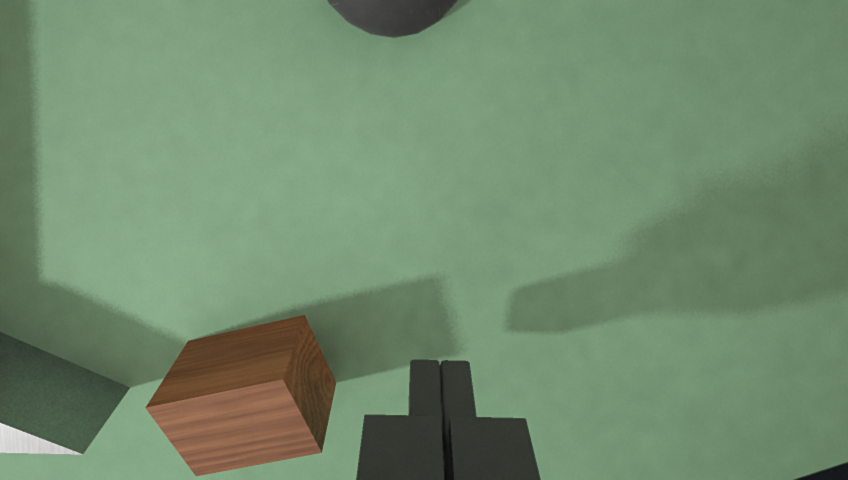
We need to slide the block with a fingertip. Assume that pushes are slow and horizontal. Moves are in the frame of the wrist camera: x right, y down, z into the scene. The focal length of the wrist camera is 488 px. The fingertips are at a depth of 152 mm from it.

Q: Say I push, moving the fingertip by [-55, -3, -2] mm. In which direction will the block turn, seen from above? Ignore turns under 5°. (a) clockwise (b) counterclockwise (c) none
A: b
